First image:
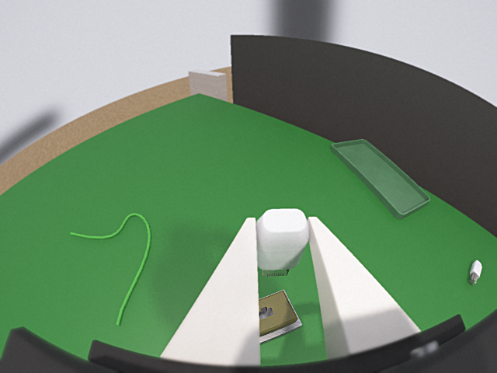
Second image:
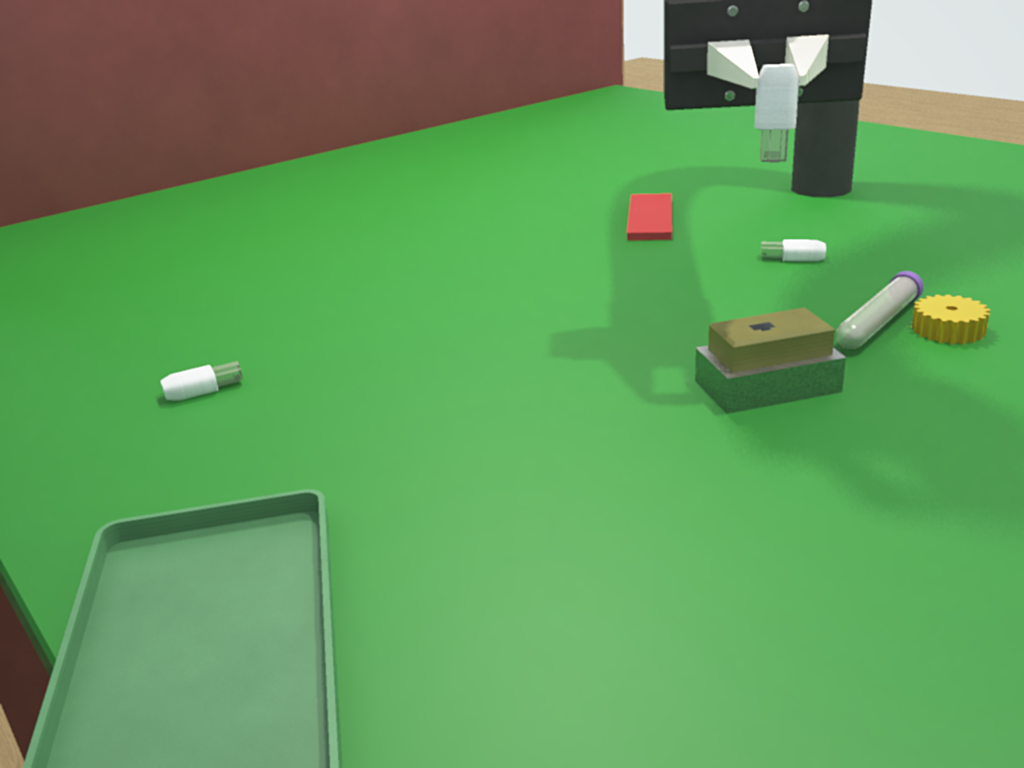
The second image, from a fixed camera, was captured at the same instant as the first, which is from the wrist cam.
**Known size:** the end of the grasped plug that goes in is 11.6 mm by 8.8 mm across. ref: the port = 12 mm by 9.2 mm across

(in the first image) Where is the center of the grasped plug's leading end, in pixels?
(274, 270)
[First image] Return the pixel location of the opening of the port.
(265, 313)
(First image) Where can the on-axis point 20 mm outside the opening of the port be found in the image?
(267, 306)
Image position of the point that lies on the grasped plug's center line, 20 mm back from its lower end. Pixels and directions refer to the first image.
(278, 252)
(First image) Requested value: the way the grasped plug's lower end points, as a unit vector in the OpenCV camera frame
[0.03, 0.68, 0.73]
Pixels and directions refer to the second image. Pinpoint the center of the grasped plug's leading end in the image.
(772, 160)
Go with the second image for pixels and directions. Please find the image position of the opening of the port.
(761, 326)
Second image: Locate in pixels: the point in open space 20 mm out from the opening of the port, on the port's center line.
(764, 290)
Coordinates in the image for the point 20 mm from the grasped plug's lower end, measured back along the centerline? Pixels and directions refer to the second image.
(775, 117)
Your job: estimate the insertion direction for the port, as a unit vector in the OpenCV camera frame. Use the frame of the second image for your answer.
[0.06, 0.89, 0.46]
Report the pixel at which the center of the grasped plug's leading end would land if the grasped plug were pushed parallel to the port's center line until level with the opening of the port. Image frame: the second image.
(762, 325)
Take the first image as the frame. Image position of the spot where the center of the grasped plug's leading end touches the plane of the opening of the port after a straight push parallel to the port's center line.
(265, 314)
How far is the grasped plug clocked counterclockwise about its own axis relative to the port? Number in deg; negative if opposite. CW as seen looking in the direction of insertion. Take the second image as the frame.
-21
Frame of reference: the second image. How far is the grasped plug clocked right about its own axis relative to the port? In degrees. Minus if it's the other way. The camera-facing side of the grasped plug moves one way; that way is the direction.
-21
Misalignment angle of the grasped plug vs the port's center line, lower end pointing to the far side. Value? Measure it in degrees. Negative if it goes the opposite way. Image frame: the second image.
-6
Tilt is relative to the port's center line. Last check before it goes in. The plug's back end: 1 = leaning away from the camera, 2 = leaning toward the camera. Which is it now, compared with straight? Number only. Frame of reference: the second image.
1
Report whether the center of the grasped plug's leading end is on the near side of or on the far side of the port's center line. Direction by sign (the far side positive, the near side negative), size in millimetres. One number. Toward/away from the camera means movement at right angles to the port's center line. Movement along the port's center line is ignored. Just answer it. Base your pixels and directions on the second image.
+1
